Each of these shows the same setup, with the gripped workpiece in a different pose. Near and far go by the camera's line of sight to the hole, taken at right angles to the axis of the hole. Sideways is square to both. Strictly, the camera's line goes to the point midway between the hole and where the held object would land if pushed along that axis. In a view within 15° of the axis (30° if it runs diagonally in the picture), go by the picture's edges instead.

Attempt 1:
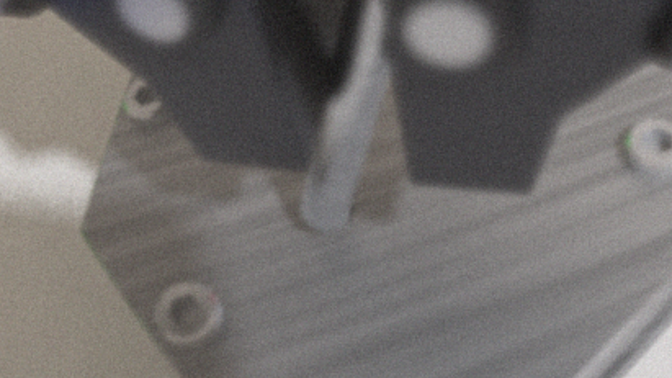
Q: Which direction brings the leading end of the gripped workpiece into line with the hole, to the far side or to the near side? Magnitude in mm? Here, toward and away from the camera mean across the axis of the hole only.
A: far side, 2.4 mm

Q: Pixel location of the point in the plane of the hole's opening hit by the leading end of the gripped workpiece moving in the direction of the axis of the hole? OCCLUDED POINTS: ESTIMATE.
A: (331,228)

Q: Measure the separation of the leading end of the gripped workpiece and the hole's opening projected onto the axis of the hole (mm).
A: 3.5 mm

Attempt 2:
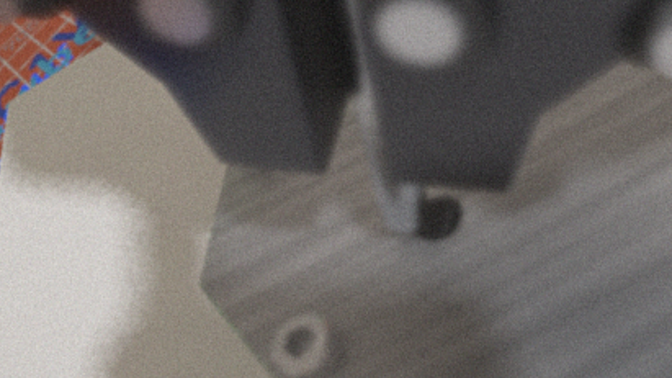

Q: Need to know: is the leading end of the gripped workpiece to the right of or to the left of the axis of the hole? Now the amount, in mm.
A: left, 2.3 mm

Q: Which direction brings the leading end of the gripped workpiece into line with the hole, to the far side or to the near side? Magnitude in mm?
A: near side, 1.8 mm

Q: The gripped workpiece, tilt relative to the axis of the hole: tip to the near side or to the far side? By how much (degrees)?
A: far side, 10°

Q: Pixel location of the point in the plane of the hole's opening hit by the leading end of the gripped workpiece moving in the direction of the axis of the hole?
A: (411,220)

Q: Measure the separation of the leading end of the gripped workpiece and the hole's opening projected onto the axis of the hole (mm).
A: 1.7 mm

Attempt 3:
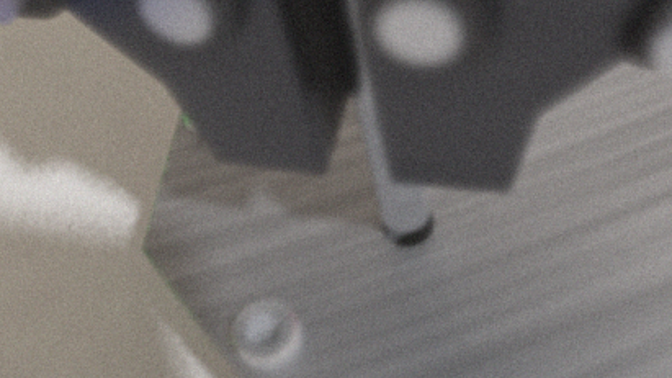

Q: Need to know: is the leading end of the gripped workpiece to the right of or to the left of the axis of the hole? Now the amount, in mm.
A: 0.0 mm

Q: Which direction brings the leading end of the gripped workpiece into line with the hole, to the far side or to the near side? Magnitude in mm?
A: 0.0 mm

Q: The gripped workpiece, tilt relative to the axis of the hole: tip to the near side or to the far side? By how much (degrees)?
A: 0°

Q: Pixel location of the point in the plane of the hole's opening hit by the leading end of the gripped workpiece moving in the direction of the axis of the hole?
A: (407,224)

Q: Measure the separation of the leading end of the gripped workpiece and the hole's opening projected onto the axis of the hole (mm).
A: 2.5 mm

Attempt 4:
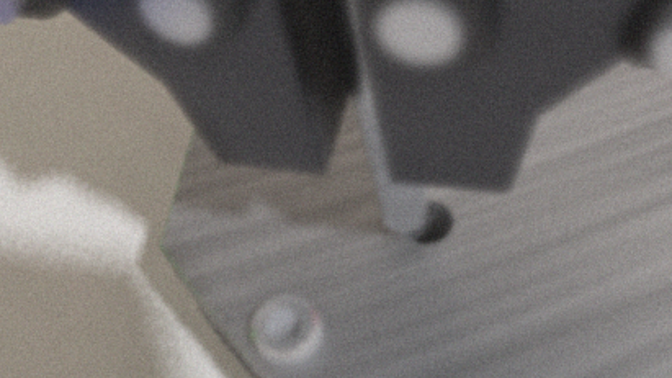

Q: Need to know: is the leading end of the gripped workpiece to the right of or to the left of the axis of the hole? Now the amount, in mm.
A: left, 2.1 mm

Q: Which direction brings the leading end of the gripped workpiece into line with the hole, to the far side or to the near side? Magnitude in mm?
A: far side, 0.2 mm

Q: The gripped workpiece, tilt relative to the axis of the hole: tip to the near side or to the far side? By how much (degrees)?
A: far side, 2°

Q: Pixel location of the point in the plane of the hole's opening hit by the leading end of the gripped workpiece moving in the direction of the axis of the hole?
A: (408,227)

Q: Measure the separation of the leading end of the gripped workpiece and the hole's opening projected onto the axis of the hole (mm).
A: 2.9 mm

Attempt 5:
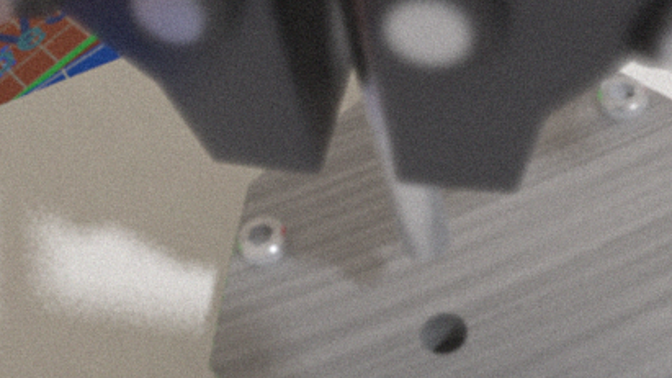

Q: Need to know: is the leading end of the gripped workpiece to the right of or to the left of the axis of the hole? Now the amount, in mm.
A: right, 1.9 mm

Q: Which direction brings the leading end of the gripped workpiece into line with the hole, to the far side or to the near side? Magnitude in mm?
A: near side, 0.1 mm

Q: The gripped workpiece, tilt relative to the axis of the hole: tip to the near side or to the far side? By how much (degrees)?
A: near side, 7°

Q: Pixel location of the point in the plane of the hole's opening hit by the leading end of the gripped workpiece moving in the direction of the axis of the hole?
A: (459,326)

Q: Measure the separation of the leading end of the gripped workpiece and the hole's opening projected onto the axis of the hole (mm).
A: 18.0 mm

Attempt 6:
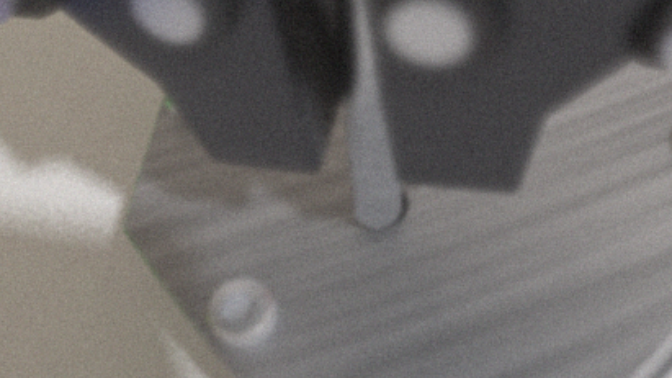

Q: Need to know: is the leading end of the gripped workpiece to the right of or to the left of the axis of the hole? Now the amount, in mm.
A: left, 0.7 mm

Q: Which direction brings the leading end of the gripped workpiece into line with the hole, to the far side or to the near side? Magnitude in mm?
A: far side, 1.3 mm

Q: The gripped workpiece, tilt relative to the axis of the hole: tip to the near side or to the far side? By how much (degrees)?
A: far side, 3°

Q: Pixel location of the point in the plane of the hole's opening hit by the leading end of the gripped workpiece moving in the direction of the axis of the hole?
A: (379,216)

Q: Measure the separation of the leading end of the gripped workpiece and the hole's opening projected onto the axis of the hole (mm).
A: 1.8 mm

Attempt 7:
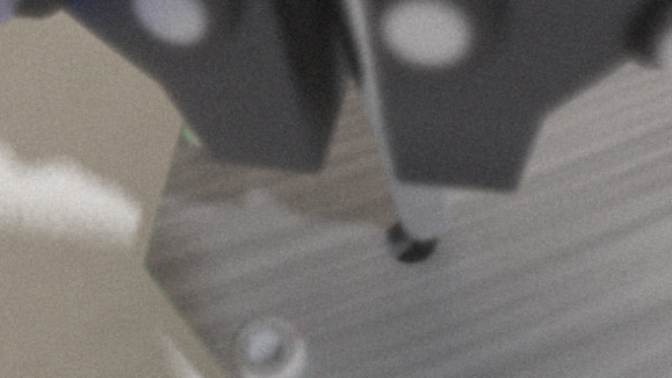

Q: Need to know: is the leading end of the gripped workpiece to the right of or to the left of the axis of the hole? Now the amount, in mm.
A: right, 1.9 mm

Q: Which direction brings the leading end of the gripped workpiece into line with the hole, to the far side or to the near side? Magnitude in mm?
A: near side, 0.3 mm

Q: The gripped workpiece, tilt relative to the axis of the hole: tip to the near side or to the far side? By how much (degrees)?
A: near side, 4°

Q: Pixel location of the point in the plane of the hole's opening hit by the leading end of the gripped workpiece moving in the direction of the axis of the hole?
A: (428,234)

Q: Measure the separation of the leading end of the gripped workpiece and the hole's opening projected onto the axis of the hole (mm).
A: 3.0 mm

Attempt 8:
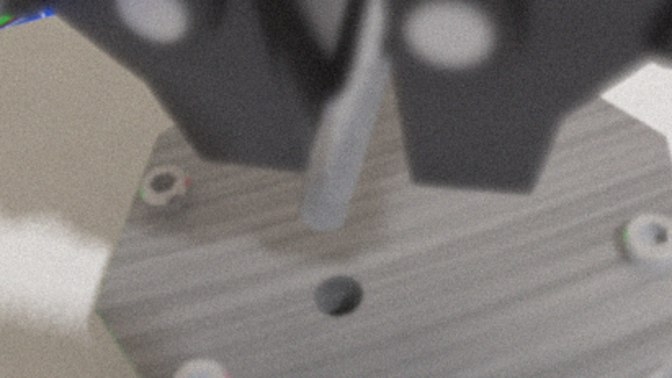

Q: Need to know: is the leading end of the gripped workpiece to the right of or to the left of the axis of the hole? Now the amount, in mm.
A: right, 0.8 mm

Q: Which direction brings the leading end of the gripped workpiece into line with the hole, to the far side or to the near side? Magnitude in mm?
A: near side, 1.9 mm

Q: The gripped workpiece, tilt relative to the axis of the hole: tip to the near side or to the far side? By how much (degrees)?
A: far side, 10°

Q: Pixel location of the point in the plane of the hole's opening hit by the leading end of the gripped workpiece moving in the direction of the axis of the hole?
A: (341,280)

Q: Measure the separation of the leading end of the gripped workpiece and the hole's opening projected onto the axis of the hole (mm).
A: 12.7 mm
